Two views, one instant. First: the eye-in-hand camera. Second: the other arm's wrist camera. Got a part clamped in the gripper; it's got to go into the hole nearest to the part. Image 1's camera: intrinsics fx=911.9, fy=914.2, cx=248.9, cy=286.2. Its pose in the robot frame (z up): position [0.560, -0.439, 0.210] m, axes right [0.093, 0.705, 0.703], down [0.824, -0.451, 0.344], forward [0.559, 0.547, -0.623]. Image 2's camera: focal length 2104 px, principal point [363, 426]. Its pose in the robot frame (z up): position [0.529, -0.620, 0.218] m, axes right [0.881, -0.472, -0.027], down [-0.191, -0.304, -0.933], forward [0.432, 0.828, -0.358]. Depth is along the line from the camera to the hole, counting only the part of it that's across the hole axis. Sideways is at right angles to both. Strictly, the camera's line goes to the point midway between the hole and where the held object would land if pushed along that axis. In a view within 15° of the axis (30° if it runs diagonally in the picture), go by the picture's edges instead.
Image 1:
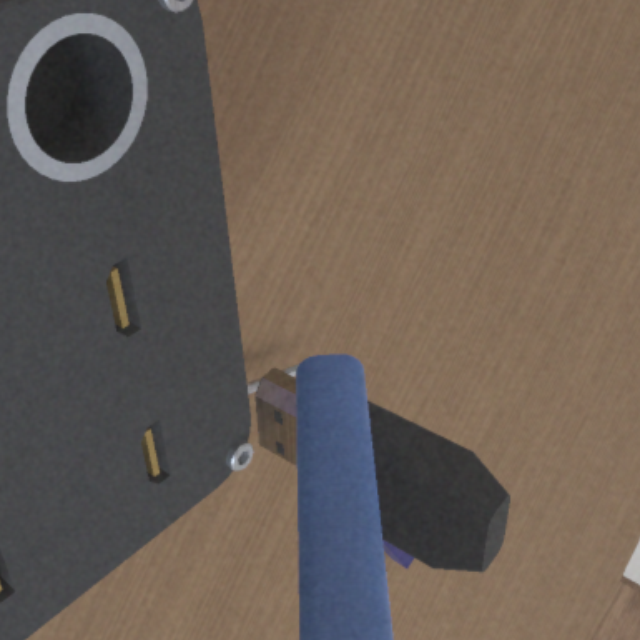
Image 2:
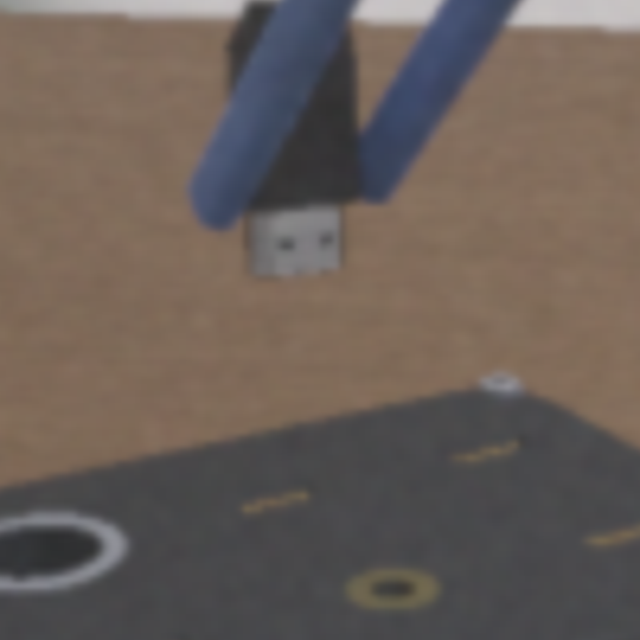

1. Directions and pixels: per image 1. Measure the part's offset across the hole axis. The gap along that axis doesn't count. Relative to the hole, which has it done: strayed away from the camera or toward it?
away
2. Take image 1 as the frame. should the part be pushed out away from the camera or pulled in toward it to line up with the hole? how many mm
pulled in toward the camera, 4 mm
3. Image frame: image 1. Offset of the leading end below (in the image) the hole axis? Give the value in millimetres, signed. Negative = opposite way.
3
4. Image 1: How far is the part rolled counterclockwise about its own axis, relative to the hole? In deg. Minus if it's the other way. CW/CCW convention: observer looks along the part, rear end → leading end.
0
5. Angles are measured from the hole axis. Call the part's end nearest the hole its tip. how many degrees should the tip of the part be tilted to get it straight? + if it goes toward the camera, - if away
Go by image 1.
-5°
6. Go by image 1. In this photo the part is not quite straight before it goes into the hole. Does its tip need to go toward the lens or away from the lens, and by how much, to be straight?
Away from the lens, 5°
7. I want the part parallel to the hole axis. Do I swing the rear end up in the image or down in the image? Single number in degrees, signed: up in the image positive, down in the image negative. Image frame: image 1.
-3
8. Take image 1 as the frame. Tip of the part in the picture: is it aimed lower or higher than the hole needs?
lower
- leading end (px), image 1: [265, 411]
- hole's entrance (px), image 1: [123, 300]
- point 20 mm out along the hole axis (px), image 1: [205, 348]
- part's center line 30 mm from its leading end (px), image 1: [449, 509]
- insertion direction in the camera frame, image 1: [-0.70, -0.34, 0.62]
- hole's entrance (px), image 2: [272, 497]
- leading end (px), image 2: [299, 271]
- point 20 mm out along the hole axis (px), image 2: [265, 362]
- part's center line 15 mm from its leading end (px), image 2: [295, 160]
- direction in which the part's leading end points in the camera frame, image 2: [0.03, 0.97, 0.26]
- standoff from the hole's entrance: 32 mm
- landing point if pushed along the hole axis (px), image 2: [308, 489]
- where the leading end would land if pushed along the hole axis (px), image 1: [128, 328]
